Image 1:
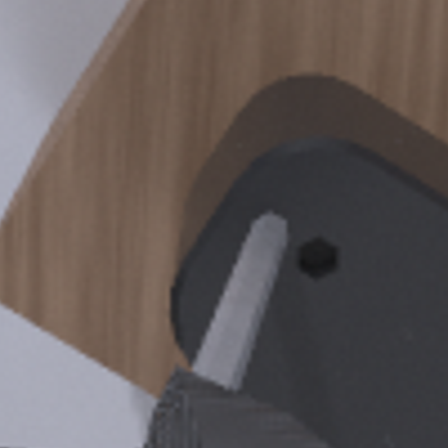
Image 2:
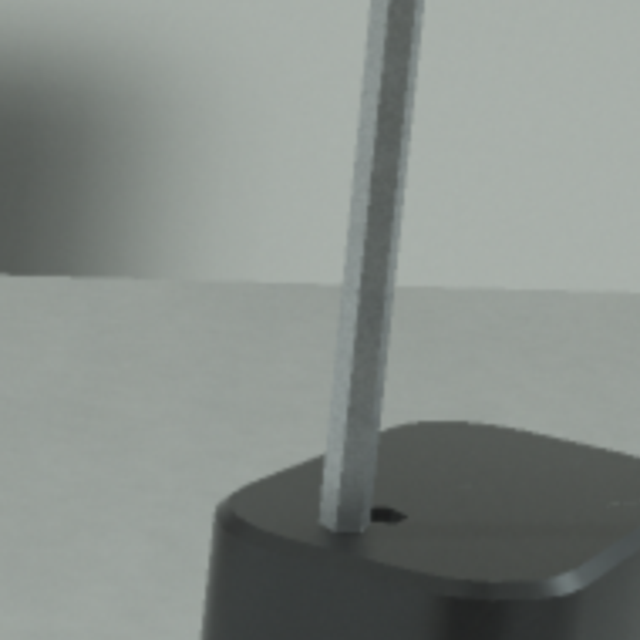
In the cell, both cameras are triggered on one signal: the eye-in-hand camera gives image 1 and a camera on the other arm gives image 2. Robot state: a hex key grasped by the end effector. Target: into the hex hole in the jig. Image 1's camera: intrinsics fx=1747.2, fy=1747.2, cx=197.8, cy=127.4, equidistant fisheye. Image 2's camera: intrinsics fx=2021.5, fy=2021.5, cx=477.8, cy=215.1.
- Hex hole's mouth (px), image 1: [317, 258]
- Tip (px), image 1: [271, 229]
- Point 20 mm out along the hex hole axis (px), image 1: [326, 336]
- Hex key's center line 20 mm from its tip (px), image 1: [246, 296]
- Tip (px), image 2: [344, 526]
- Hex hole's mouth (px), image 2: [378, 514]
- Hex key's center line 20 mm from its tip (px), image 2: [374, 225]
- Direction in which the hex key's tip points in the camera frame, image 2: [-0.11, 0.96, 0.24]
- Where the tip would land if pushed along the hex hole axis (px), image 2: [343, 530]
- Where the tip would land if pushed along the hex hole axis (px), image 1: [271, 228]

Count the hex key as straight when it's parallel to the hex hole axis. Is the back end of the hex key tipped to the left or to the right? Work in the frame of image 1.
left

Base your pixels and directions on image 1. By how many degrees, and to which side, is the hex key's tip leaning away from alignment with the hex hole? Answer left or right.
5.6 degrees, right

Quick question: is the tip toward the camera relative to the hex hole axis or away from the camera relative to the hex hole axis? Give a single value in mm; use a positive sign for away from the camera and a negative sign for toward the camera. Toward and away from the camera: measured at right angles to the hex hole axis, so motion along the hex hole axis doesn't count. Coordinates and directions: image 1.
-3.0

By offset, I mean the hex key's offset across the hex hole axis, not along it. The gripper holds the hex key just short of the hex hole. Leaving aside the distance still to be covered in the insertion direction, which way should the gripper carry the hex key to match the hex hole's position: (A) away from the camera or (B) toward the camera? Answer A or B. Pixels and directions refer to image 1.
A

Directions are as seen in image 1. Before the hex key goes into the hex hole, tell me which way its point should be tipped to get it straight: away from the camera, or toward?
Toward

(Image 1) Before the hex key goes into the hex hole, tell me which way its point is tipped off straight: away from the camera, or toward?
Away

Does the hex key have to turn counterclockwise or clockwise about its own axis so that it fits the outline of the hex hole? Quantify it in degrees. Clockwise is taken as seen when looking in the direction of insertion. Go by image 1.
Unclear from this view: somewhere between 22.0° clockwise and 6.0° counterclockwise. I'd look again from closer, or from another side.

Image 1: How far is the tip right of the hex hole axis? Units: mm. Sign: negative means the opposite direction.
-3.9

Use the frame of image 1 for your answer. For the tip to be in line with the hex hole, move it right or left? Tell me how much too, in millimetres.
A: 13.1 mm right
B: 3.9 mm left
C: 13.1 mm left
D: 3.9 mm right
D
